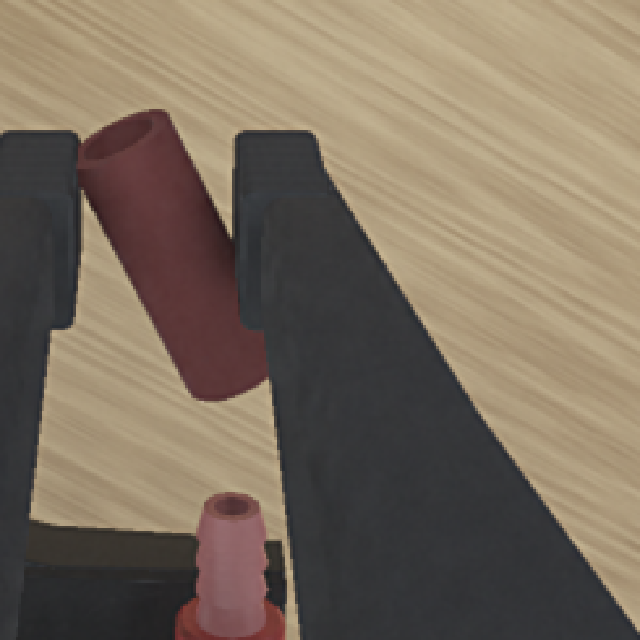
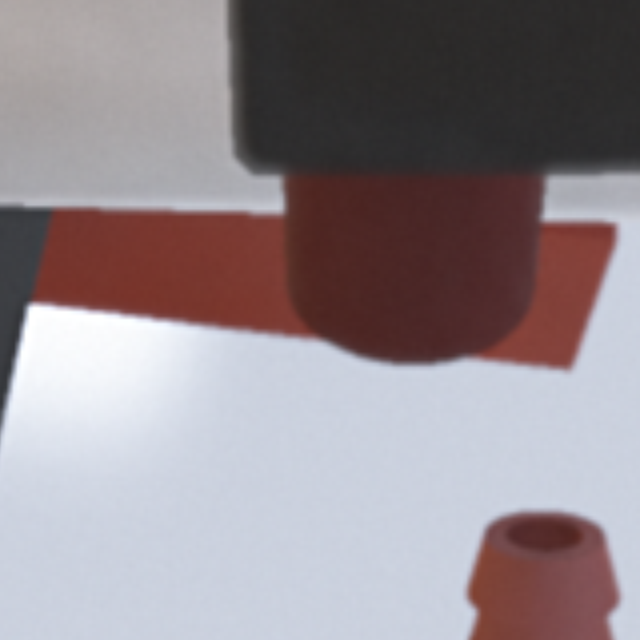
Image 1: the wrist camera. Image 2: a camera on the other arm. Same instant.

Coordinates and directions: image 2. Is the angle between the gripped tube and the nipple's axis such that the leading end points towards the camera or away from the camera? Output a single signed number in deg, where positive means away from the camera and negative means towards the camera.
25

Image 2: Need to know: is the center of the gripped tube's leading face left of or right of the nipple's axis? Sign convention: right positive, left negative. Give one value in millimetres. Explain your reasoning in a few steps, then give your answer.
Leading end at (410, 283), nipple at (544, 534)
Gap along the axis ≈ 11.4 mm
Pushed straight on, it lands at (410, 527)
Its miss has a component of 133.9 px left
Scale that way ≈ 22.47 px/mm
Offset = 133.9 / 22.47 = 6.0 mm
Answer: -6.0

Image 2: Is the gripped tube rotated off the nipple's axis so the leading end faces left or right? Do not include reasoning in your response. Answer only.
left
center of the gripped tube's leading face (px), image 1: (238, 370)
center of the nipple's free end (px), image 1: (232, 506)
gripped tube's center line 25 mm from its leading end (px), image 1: (126, 155)
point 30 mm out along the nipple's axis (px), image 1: (234, 214)
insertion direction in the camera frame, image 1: [0.01, 0.97, 0.26]
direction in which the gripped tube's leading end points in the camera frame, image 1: [0.44, 0.86, 0.26]
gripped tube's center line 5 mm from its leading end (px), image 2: (413, 192)
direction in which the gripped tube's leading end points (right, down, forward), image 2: [-0.03, 0.70, 0.71]
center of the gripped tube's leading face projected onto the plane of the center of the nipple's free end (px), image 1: (237, 475)
